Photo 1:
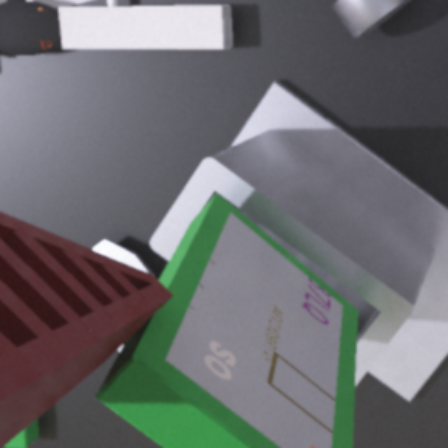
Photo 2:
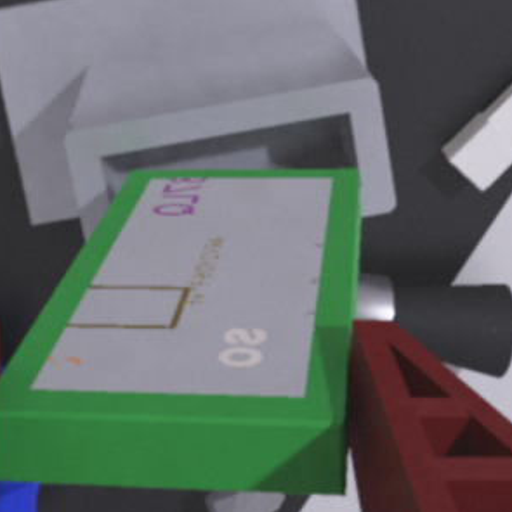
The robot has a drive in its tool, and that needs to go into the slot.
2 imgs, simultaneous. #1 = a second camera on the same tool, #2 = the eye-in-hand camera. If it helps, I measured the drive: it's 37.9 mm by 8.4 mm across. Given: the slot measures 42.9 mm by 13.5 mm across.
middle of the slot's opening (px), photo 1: [280, 276]
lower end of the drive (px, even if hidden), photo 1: [276, 266]
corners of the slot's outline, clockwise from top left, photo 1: [214, 190], [381, 311], [344, 359], [180, 240]
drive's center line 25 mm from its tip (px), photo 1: [264, 311]
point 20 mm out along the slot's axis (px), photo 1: [257, 301]
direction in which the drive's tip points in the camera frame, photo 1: [-0.04, -0.38, 0.93]
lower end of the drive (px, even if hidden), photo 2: [245, 192]
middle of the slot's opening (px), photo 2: [231, 172]
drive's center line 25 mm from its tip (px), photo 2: [226, 249]
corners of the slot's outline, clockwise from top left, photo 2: [99, 156], [349, 112], [361, 187], [114, 230]
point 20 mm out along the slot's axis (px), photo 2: [237, 211]
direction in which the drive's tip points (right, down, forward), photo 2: [0.17, -0.23, 0.96]
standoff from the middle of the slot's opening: 4.2 mm
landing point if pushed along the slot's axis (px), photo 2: [243, 184]
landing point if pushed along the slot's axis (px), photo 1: [280, 261]

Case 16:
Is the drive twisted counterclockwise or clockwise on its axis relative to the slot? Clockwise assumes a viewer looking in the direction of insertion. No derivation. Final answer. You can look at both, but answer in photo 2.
clockwise

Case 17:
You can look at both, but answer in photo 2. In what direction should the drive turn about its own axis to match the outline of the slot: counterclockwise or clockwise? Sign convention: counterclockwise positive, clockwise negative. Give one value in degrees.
7

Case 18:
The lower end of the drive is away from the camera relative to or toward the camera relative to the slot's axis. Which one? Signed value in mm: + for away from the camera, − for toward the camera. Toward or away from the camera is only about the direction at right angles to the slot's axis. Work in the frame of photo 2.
2.6

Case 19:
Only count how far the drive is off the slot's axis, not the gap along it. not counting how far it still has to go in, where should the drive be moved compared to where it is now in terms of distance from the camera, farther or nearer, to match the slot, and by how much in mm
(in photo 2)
nearer, 2.6 mm

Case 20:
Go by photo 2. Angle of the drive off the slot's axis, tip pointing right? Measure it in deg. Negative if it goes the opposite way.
10

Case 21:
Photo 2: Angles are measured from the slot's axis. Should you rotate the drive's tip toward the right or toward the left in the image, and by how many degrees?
Toward the left, 10°

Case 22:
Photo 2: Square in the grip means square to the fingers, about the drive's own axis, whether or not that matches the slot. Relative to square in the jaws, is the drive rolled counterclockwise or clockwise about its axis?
counterclockwise

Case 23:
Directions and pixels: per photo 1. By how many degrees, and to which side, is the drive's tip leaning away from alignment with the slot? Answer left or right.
8 degrees, left

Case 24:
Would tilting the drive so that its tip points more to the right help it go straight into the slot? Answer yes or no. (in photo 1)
yes
